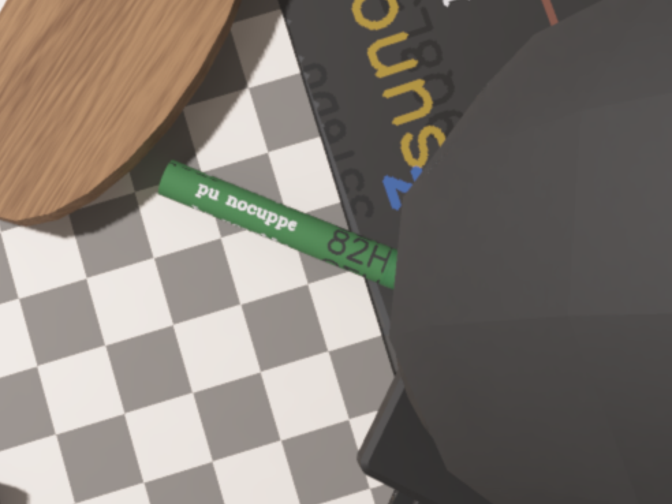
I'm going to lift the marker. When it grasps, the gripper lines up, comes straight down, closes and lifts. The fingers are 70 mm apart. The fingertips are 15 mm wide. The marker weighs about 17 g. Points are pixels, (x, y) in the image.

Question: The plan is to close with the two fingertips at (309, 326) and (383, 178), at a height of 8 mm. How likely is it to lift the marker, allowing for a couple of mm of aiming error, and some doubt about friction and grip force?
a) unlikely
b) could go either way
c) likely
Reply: c
